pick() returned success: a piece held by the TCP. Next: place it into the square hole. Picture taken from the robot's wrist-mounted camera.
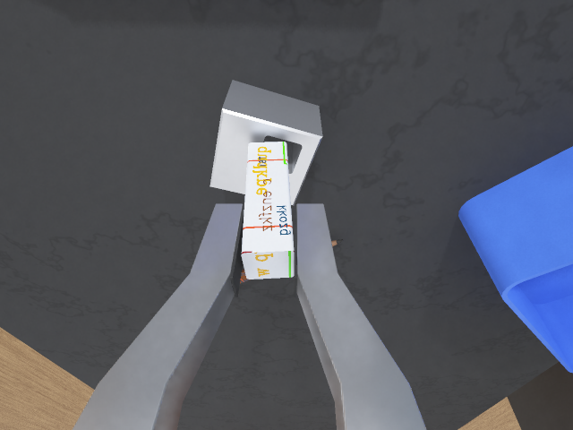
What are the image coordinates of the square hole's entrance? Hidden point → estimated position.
[279, 155]
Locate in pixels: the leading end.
[268, 157]
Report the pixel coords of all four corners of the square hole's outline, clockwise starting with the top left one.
[265, 134], [303, 145], [291, 174], [256, 166]
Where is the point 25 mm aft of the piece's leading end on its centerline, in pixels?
[268, 201]
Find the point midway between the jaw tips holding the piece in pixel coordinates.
[270, 214]
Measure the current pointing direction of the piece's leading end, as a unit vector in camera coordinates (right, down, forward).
[-0.06, -0.75, 0.65]
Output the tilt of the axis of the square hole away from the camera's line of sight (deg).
34
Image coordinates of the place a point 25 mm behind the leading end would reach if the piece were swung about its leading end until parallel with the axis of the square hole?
[264, 197]
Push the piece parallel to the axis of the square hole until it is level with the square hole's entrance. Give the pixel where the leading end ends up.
[269, 153]
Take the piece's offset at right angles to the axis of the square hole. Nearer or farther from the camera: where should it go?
farther
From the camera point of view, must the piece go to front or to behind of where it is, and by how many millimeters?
To behind, 0.8 mm
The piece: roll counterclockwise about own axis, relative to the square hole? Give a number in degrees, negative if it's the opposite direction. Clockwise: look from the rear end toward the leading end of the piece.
17
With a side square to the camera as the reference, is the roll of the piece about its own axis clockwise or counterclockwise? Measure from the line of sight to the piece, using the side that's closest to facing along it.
Counterclockwise
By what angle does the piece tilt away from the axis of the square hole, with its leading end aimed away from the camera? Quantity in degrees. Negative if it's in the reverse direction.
-4
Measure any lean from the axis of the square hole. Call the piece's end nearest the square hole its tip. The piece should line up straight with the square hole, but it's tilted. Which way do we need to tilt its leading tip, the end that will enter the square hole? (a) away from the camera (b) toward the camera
a
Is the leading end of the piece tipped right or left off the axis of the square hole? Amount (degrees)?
4° left
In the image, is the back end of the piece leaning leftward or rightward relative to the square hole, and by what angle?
Rightward, 4°
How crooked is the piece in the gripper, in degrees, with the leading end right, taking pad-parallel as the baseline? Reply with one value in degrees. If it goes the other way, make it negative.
-3
